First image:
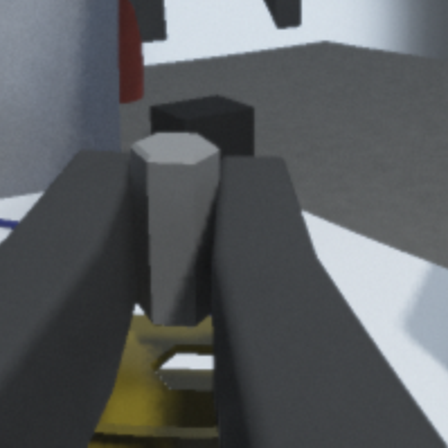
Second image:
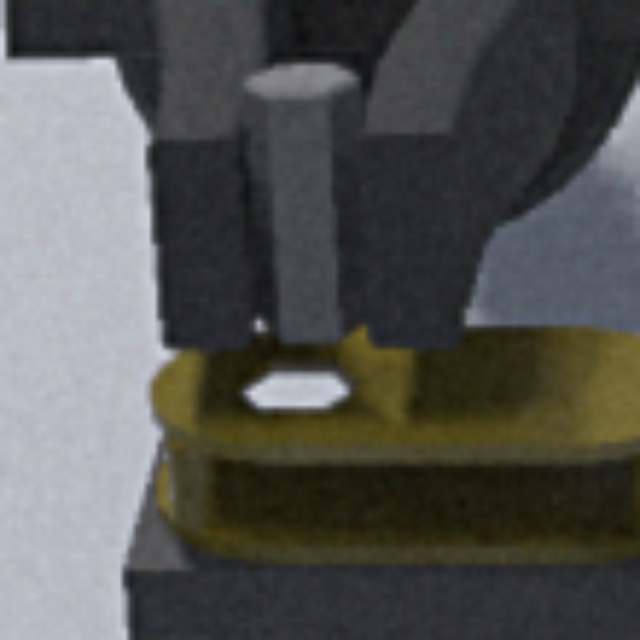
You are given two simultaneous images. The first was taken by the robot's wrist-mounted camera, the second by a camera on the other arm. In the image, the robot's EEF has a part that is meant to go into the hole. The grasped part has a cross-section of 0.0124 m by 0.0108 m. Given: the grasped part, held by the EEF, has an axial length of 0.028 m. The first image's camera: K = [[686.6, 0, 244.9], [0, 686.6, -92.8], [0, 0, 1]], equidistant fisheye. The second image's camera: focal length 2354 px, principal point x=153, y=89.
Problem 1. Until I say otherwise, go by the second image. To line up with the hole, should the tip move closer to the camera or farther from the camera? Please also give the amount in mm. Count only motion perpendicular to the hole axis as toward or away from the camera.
farther, 4.0 mm
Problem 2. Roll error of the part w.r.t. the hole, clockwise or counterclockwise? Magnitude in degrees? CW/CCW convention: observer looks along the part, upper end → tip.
clockwise, 1°
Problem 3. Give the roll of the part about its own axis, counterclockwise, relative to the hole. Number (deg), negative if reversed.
-1
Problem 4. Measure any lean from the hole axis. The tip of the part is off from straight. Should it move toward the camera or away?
away
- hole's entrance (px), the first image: x=195, y=366
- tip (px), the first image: x=177, y=309
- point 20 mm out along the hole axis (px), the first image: x=192, y=255
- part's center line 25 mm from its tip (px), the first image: x=174, y=161
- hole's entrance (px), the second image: x=297, y=382
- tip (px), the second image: x=315, y=326
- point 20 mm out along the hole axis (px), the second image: x=288, y=212
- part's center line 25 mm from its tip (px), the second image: x=302, y=101
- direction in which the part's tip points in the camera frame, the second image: [0.07, 0.96, 0.27]
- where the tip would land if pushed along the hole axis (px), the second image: x=319, y=397
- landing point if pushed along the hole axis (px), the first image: x=179, y=352
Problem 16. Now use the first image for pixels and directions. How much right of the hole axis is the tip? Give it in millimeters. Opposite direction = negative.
-2.4
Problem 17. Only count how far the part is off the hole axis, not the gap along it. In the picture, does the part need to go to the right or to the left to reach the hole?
It needs to go to the right.
